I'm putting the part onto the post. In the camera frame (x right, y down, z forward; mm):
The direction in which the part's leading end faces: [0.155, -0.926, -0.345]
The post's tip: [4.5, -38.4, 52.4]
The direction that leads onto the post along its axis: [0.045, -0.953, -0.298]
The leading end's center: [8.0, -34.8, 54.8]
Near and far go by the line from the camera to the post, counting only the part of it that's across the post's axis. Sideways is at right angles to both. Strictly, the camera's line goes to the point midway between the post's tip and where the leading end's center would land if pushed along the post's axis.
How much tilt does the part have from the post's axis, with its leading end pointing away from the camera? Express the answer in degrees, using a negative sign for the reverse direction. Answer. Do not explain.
-3
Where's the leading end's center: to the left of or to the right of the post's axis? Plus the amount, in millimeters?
Right, 3.6 mm
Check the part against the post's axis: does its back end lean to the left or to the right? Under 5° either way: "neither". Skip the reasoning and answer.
Left
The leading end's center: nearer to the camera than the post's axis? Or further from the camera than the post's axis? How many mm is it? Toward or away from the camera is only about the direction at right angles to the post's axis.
Further, 1.5 mm
